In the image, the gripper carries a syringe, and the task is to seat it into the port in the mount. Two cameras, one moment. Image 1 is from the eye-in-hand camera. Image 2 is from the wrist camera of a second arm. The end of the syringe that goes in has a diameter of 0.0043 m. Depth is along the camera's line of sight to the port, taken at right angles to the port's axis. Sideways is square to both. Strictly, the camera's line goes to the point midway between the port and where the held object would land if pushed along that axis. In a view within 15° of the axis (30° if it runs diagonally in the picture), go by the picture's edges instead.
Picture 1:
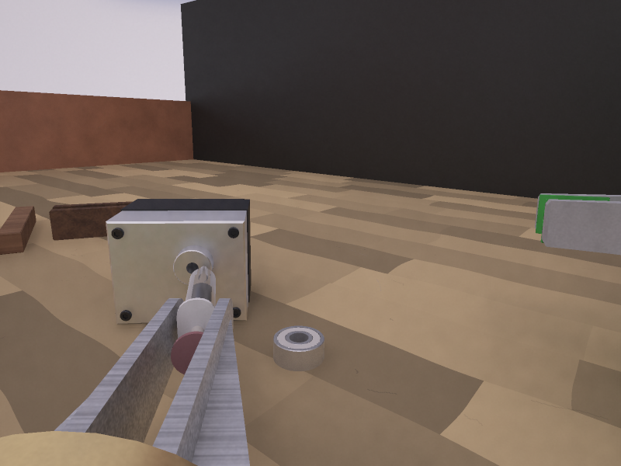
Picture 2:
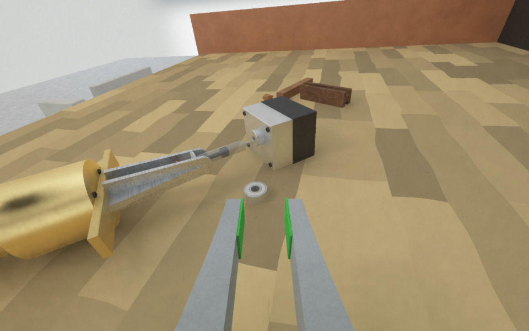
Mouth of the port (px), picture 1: (192, 268)
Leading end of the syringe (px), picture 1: (203, 269)
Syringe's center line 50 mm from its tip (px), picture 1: (199, 310)
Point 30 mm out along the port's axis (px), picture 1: (180, 293)
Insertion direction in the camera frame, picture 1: [-0.11, -0.26, 0.96]
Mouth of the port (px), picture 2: (253, 138)
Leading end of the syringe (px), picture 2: (255, 140)
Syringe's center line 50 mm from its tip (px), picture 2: (212, 156)
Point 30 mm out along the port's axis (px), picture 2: (228, 146)
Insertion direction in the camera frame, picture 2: [0.87, -0.34, 0.37]
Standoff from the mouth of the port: 1.1 mm
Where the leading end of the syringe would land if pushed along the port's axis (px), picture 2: (256, 140)
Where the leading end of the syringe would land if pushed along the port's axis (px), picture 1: (204, 268)
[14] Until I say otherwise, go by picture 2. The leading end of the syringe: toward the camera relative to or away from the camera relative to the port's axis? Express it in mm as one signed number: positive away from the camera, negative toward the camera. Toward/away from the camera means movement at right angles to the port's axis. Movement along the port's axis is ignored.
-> -4.6
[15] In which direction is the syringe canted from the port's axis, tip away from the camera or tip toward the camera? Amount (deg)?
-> Away, 6°
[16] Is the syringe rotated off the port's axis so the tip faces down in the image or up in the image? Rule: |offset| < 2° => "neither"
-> neither
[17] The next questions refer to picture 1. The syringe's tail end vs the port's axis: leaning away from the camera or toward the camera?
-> Toward
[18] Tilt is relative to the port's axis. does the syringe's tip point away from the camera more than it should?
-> yes
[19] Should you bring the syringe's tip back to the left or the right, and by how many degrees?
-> The right, 4°
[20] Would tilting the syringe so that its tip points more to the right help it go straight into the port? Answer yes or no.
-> yes
